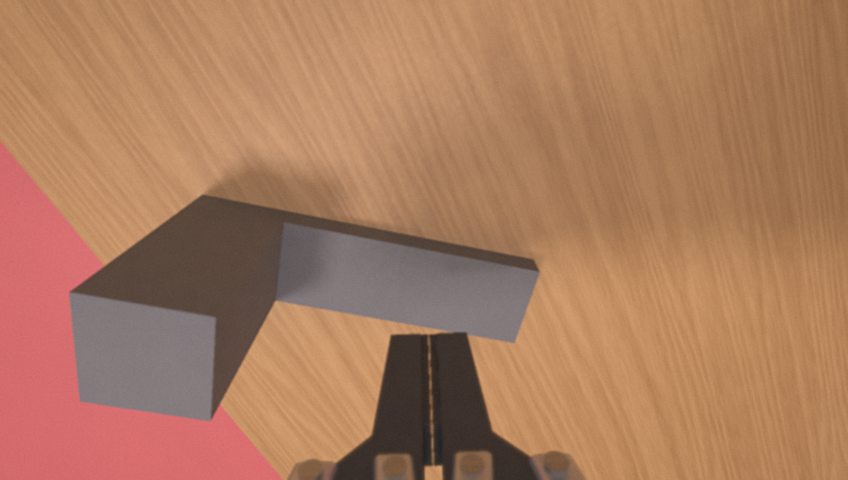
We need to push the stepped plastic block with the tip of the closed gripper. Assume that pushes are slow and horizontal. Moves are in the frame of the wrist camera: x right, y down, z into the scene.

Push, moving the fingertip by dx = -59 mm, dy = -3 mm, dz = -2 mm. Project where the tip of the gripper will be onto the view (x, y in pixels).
(210, 342)

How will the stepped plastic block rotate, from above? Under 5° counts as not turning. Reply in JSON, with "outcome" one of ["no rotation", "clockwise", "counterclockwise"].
{"outcome": "no rotation"}
